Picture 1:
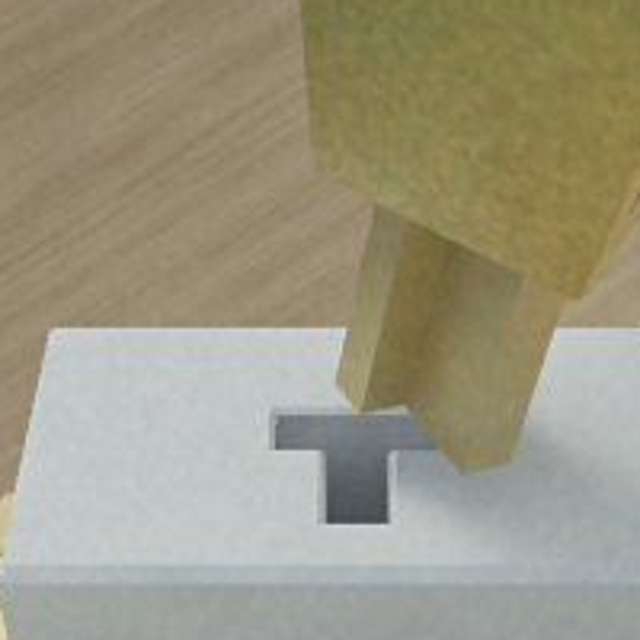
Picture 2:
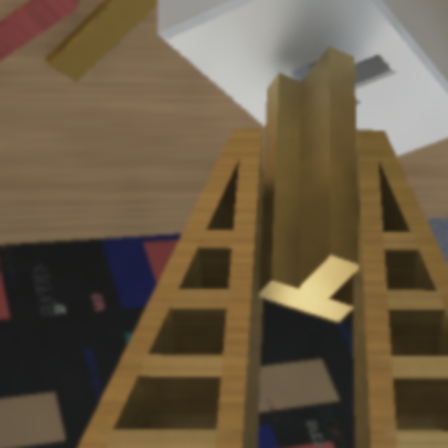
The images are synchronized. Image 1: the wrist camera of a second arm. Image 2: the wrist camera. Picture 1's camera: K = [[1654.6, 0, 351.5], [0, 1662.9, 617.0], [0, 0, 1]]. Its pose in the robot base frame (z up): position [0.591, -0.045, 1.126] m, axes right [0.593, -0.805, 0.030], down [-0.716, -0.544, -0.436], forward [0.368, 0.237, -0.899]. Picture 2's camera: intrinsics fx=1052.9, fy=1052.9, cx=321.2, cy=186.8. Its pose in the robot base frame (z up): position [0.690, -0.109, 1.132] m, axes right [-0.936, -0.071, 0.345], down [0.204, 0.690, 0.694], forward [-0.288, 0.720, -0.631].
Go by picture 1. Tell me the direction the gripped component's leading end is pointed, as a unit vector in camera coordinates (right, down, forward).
[-0.18, 0.68, 0.71]

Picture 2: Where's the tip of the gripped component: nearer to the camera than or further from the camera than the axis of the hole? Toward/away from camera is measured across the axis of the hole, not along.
nearer

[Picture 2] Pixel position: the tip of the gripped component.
(321, 77)

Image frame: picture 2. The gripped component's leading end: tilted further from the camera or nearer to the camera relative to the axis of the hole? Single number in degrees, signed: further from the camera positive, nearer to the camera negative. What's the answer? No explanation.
10

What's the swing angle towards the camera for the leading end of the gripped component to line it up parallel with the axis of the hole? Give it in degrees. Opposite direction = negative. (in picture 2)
10

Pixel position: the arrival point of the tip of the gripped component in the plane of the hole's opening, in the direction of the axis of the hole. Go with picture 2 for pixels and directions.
(319, 62)

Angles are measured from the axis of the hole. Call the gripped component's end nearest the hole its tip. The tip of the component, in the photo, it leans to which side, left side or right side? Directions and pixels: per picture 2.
right

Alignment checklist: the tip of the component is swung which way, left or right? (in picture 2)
right

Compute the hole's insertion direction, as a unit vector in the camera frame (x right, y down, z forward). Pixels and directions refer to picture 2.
[-0.08, -0.85, 0.51]

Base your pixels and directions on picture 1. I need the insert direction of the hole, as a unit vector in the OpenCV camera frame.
[0.00, 0.70, 0.71]

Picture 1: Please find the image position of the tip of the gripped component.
(442, 417)

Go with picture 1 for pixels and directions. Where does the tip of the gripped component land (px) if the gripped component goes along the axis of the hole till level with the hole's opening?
(441, 447)

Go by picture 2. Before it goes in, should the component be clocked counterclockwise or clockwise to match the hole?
clockwise

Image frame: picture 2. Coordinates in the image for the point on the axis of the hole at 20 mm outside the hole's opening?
(364, 202)

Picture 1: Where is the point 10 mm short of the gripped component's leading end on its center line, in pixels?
(478, 294)

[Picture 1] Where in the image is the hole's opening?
(357, 462)

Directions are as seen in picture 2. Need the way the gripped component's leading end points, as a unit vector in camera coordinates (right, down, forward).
[0.00, -0.76, 0.65]

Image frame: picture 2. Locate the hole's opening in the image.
(349, 79)

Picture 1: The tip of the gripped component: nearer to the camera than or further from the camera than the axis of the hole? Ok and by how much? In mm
further, 1.8 mm

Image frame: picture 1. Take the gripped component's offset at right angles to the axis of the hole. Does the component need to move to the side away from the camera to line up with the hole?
No
